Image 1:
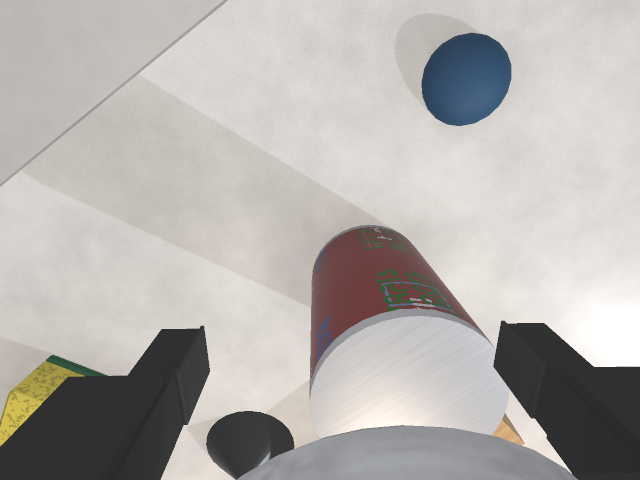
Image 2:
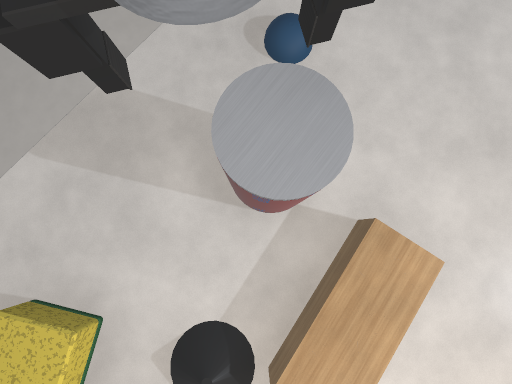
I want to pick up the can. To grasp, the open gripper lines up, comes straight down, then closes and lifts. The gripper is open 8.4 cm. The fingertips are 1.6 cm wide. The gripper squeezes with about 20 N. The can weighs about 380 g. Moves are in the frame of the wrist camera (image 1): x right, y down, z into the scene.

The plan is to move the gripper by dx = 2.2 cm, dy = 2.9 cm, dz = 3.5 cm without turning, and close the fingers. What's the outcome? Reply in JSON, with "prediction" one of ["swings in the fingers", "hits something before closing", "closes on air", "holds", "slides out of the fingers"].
{"prediction": "holds"}

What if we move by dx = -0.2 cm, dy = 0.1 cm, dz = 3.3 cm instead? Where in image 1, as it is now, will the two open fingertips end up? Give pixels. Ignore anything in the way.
(229, 325) and (447, 322)

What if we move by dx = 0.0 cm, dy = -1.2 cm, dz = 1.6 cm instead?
(222, 299) and (472, 295)
